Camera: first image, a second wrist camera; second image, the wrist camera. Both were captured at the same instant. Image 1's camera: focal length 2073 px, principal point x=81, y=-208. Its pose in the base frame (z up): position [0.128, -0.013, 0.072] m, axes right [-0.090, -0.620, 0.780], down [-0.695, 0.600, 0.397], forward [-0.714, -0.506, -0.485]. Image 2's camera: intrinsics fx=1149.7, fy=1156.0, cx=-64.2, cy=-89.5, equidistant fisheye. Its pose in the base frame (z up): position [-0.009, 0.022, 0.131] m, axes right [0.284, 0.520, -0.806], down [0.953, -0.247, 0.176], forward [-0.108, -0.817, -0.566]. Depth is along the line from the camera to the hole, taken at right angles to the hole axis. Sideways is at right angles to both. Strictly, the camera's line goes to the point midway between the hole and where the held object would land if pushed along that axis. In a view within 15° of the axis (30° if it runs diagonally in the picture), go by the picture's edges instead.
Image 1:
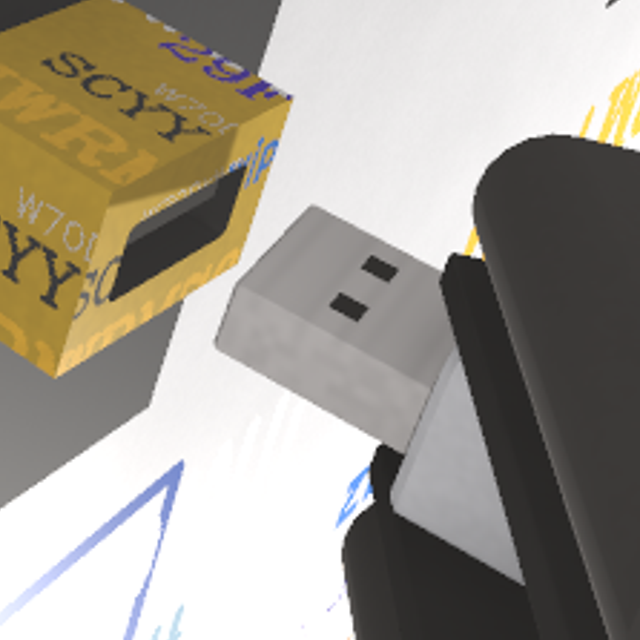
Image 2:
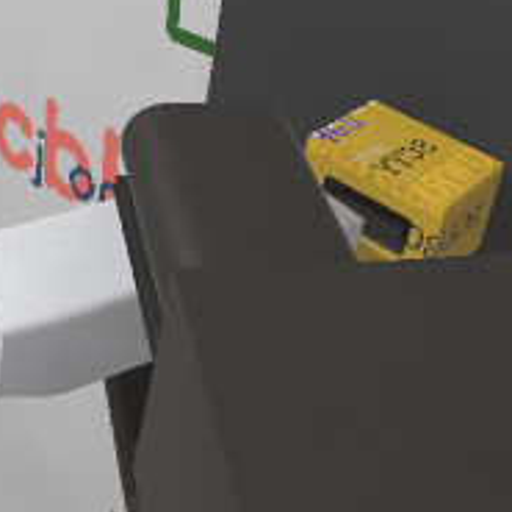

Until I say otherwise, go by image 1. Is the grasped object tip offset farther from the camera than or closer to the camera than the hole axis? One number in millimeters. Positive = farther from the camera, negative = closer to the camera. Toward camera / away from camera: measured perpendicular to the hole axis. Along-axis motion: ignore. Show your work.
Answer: Image 1: leading end at x=262, y=272, hole at x=180, y=230
Image 2: leading end at x=324, y=209, hole at x=363, y=215
Let g be the gap along the axis, d the offset away from image 1's camera, and s the offset downward in image 1
s ≈ -0.5 mm
In image 1 it looks 5.2 mm out along the axis: 0.93 g + 0.36 d = 5.2
In image 2 it looks -3.0 mm across the axis (down is positive): -1.0 d - 0.06 s = -3.0
Solving: g = 4.4 mm, d = 3.0 mm
Final answer: +3.0
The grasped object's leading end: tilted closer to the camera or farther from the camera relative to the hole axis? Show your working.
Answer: If it were straight, the grasped object would be seen about 72° from end-on
It's seen about 80° from end-on
Its rear end leans 80 - 72 = 8° farther from the camera, so its leading end points closer to the camera
Final answer: closer
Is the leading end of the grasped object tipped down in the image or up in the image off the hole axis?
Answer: down
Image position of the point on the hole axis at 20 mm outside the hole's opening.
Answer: x=486, y=421
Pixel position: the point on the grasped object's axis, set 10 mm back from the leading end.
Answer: x=420, y=357
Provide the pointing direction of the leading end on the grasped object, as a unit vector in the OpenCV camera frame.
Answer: [-0.85, -0.40, 0.35]
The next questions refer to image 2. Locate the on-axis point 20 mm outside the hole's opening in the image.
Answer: x=254, y=284
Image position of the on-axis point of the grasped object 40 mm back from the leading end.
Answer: x=23, y=313
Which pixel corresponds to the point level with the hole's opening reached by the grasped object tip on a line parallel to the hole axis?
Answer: x=346, y=195
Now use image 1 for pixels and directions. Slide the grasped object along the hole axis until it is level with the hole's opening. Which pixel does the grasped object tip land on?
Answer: x=200, y=233
